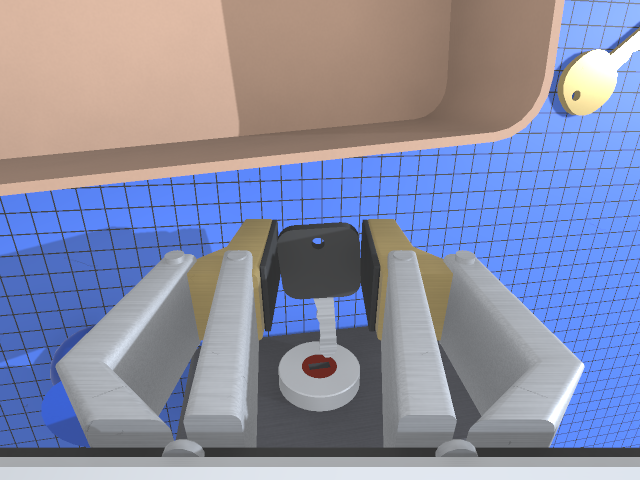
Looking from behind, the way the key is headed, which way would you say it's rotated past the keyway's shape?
Clockwise.
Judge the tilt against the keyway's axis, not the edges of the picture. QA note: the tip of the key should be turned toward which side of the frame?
Left
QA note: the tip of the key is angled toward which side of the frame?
Right
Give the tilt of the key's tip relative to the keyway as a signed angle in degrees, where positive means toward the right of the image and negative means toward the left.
+5°
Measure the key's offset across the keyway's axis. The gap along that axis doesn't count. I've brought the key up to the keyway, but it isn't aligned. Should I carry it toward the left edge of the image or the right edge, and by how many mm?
The left edge, 3.1 mm
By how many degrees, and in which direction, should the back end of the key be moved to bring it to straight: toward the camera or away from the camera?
6°, away from the camera
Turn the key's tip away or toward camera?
toward
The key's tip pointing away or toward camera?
away
